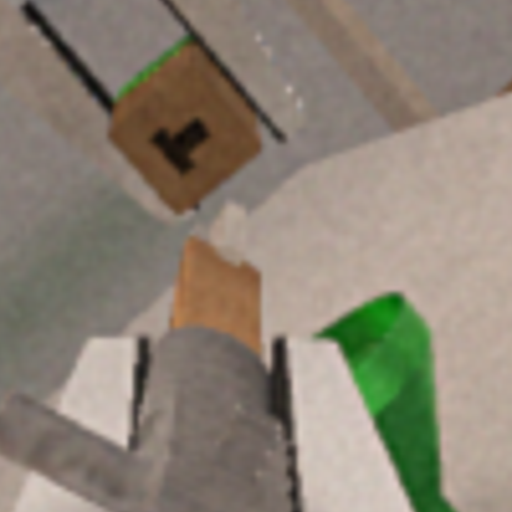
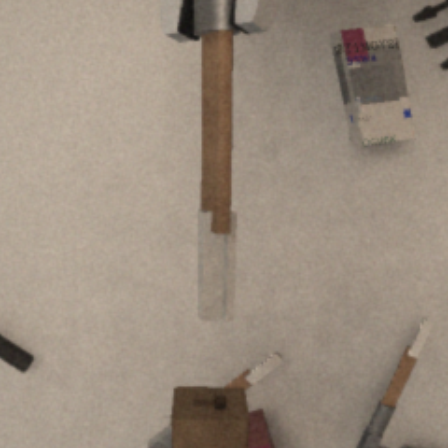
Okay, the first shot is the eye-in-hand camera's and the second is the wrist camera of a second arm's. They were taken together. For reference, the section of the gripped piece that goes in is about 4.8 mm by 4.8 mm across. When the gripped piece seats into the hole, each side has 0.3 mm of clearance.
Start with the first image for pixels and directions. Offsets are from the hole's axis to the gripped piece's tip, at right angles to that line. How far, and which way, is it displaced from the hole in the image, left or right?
3.9 mm right

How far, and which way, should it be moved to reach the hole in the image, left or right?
3.9 mm left

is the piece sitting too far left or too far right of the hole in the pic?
too far right

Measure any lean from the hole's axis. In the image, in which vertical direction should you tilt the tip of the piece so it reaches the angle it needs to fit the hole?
Up

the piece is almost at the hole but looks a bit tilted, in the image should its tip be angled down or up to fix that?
its tip should be angled up.

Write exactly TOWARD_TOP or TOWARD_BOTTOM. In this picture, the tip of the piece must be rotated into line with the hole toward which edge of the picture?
TOWARD_TOP

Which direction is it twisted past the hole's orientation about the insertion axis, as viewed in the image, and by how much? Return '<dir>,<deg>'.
counterclockwise,23

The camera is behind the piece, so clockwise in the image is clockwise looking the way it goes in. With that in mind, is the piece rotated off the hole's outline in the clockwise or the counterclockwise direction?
It's rotated off in the counterclockwise direction.

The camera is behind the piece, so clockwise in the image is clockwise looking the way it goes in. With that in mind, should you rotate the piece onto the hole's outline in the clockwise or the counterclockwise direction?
Rotate it in the clockwise direction.

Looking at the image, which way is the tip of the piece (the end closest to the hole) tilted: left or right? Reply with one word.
right

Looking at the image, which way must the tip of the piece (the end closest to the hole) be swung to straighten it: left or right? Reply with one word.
left

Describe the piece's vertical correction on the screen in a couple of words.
Move it up
